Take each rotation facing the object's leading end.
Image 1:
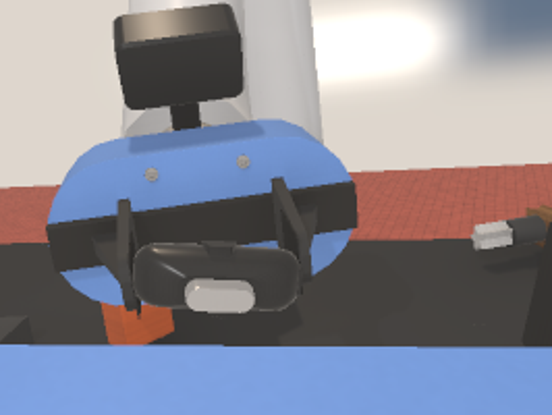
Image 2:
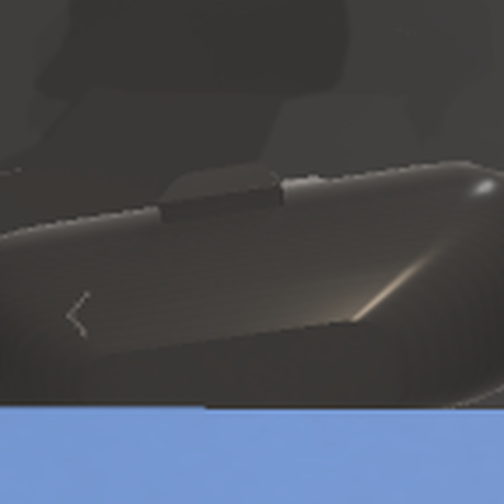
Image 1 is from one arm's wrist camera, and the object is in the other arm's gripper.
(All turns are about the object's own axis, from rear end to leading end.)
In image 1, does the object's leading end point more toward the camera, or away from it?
toward
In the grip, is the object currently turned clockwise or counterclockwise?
clockwise
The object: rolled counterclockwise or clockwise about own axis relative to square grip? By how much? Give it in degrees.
clockwise, 11°
